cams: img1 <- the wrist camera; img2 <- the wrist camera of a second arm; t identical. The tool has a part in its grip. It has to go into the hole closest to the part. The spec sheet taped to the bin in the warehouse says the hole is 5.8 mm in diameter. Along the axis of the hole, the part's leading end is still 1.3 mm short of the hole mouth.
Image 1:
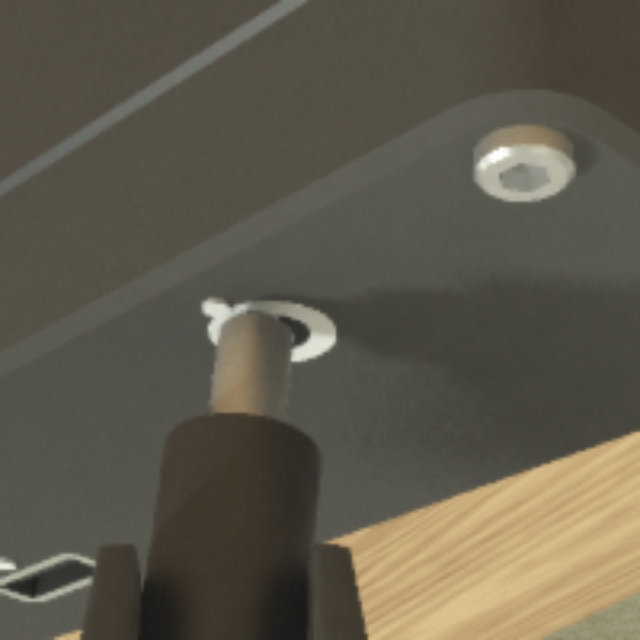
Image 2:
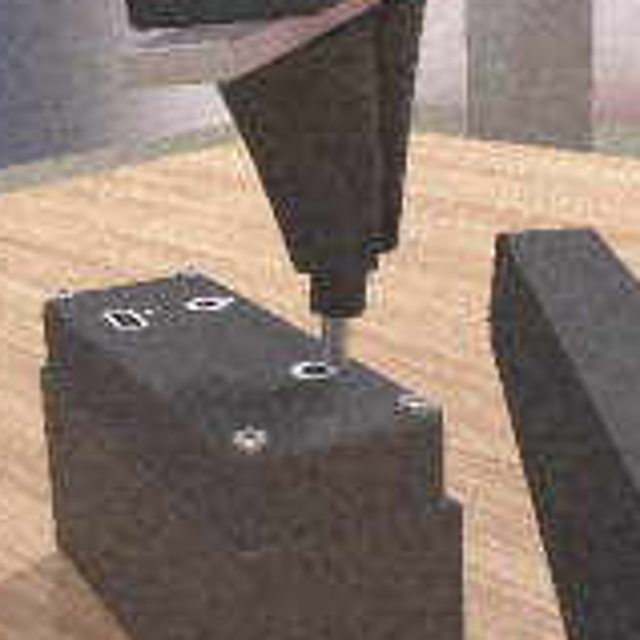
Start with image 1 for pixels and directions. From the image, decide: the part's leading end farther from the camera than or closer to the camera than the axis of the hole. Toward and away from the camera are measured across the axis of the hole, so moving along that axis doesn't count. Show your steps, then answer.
Image 1: leading end at (257, 325), hole at (272, 332)
Image 2: leading end at (333, 363), hole at (315, 369)
Let g be the gap along the axis, d the offset away from image 1's camera, and s the offset to the right in image 1
s ≈ -1.1 mm
In image 1 it looks -0.5 mm out along the axis: 0.88 g + 0.48 d = -0.5
In image 2 it looks 3.6 mm across the axis (right is positive): -0.94 d - 0.35 s = 3.6
Solving: g = 1.3 mm, d = -3.4 mm
Answer: closer

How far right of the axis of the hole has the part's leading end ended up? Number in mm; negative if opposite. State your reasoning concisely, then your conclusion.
Leading end at (257, 325), hole at (272, 332)
Gap along the axis ≈ 1.3 mm
Pushed straight in, it lands at (258, 309)
Its miss has a component of 15.3 px left
Scale that way ≈ 13.37 px/mm
Offset = 15.3 / 13.37 = 1.1 mm
Answer: -1.1

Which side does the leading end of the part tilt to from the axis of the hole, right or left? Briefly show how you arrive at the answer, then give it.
Leading end at (257, 325)
20 mm back along its center line: (229, 570)
If it were straight, that would be at (247, 582)
The difference has a component of 17.8 px left
At about 14.78 px/mm, that's 17.8 / 14.78 = 1.2 mm
Its tail end leans asin(1.2 / 20) = 3° that way, so its leading end points right
Answer: right

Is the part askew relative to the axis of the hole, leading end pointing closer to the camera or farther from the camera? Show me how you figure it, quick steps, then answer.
Leading end at (257, 325)
20 mm back along its center line: (229, 570)
If it were straight, that would be at (247, 582)
The difference has a component of 9.6 px closer to the camera
At about 5.38 px/mm, that's 9.6 / 5.38 = 1.8 mm
Its tail end leans asin(1.8 / 20) = 5° that way, so its leading end points farther from the camera
Answer: farther

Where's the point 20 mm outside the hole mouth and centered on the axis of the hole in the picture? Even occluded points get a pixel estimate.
(264, 582)

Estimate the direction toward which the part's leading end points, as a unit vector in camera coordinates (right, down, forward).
[0.10, -0.81, 0.57]

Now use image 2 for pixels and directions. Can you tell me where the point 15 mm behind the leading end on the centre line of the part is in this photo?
(338, 291)

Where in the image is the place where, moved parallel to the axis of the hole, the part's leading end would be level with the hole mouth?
(333, 369)

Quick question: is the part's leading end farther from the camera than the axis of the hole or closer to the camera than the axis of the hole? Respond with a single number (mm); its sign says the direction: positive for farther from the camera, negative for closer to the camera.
-0.1

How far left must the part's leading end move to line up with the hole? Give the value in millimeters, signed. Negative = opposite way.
3.6

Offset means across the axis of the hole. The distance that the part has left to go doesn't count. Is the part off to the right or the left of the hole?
It's off to the right.
